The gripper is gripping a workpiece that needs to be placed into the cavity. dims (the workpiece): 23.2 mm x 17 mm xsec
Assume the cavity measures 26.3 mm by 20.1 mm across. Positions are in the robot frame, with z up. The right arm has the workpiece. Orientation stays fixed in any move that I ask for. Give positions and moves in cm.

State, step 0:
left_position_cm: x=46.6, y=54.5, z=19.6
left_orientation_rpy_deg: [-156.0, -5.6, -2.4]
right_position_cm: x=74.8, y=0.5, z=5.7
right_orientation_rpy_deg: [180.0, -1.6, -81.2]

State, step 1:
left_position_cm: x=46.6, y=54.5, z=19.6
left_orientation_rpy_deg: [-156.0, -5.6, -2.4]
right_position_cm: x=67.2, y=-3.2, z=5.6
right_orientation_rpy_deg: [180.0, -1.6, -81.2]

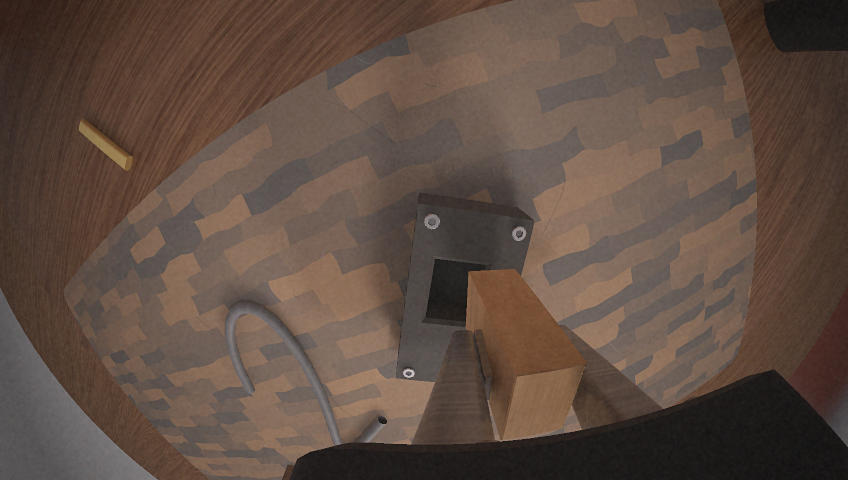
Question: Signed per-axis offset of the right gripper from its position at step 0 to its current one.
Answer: x=-7.6, y=-3.7, z=-0.1
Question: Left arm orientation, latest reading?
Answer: [-156.0, -5.6, -2.4]
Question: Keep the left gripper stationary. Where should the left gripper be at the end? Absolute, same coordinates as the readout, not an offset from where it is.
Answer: x=46.6, y=54.5, z=19.6
